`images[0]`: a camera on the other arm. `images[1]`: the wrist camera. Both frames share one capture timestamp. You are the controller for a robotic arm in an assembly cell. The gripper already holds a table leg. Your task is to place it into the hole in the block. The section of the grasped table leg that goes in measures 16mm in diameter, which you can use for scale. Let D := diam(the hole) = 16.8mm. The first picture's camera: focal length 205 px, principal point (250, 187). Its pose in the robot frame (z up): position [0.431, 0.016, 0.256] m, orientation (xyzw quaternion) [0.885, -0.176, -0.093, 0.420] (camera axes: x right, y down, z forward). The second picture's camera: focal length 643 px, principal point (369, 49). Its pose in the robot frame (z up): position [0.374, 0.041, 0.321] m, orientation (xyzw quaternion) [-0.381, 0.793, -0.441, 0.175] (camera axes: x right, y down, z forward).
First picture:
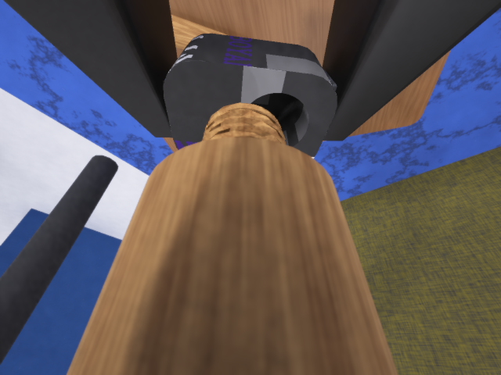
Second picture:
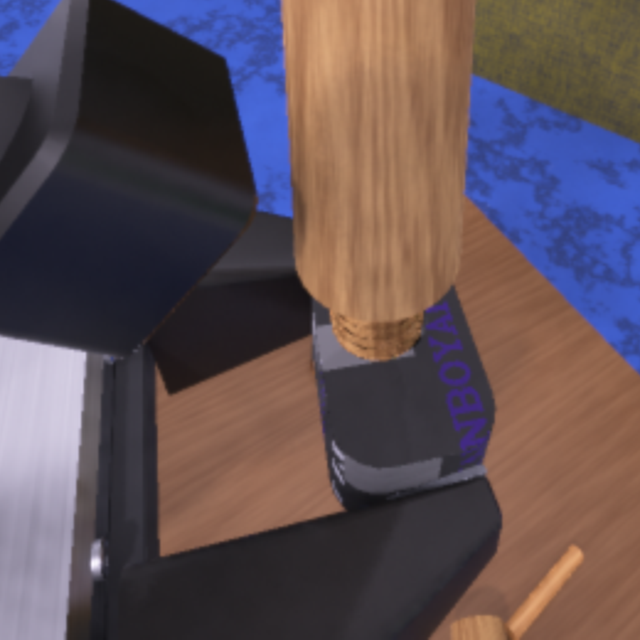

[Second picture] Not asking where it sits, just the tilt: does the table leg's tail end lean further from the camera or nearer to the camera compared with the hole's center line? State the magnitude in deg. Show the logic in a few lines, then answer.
Leading end at (377, 319)
50 mm back along its center line: (378, 81)
If it were straight, that would be at (394, 83)
The difference has a component of 0.5 px further from the camera
At about 4.67 px/mm, that's 0.5 / 4.67 = 0.1 mm
Its tail end leans asin(0.1 / 50) = 0° that way
=> 0°
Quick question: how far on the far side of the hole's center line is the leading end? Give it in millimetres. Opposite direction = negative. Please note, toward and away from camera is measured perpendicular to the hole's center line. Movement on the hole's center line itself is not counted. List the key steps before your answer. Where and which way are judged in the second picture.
The second picture: leading end at (377, 319), hole at (382, 315)
The first picture: leading end at (243, 139), hole at (274, 126)
Let g be the gap along the axis, d the offset away from the second picture's camera, and s the offset to the right in the second picture
s ≈ -0.9 mm
In the second picture it looks -0.7 mm out along the axis: 0.56 g + 0.83 d + 0.01 s = -0.7
In the first picture it looks -6.3 mm across the axis (right is positive): 0.84 d - 0.54 s = -6.3
Solving: g = 10.7 mm, d = -8.1 mm
=> -8.1
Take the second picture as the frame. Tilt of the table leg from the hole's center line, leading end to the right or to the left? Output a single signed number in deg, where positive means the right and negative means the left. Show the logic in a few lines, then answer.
Leading end at (377, 319)
50 mm back along its center line: (378, 81)
If it were straight, that would be at (394, 83)
The difference has a component of 16.1 px to the left
At about 7.85 px/mm, that's 16.1 / 7.85 = 2.1 mm
Its tail end leans asin(2.1 / 50) = 2° that way, so its leading end points to the right
=> +2
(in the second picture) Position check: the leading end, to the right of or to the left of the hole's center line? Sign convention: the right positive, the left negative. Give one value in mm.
-0.9
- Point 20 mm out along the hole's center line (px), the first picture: (281, 187)
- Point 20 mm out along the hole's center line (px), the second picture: (388, 245)
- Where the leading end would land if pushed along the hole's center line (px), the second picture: (374, 355)
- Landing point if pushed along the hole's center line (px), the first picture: (245, 111)
